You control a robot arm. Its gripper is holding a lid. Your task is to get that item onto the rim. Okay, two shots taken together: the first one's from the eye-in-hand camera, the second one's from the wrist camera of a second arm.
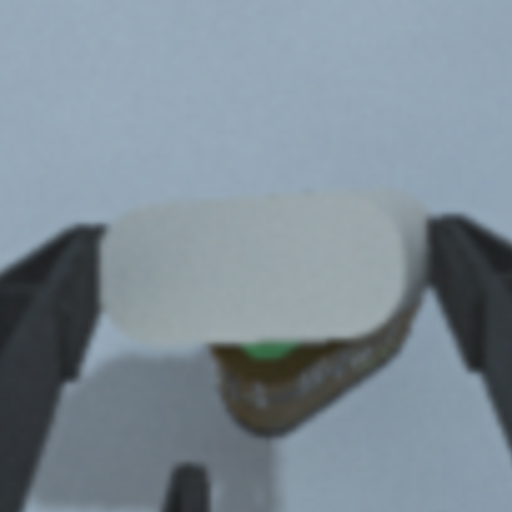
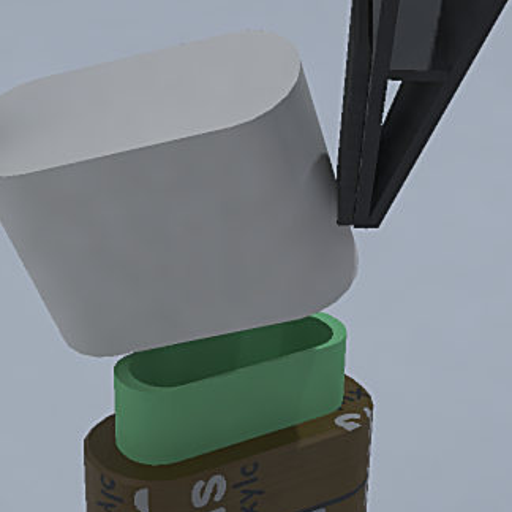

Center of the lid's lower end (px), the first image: (305, 252)
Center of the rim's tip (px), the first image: (327, 266)
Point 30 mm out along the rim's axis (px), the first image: (335, 204)
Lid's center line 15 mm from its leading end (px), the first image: (276, 260)
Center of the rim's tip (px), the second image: (233, 348)
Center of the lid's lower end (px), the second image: (207, 289)
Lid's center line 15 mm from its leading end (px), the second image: (169, 198)
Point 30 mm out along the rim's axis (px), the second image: (236, 118)
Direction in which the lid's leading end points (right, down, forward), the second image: [0.26, 0.67, 0.70]
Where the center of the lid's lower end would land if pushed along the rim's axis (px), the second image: (207, 348)
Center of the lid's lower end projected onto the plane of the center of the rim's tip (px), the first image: (304, 267)

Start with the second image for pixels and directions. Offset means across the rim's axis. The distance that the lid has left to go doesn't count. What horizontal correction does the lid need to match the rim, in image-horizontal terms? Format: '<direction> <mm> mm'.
right 3 mm

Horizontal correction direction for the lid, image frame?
right

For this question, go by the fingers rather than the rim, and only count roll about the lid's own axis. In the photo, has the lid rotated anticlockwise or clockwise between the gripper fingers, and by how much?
It has rotated 3° anticlockwise between the fingers.

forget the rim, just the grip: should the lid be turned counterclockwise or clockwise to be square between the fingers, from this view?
clockwise

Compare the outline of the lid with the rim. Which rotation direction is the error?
Clockwise

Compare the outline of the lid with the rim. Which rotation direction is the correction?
Counterclockwise

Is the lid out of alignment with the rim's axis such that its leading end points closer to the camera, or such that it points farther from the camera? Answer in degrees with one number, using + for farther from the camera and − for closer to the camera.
18
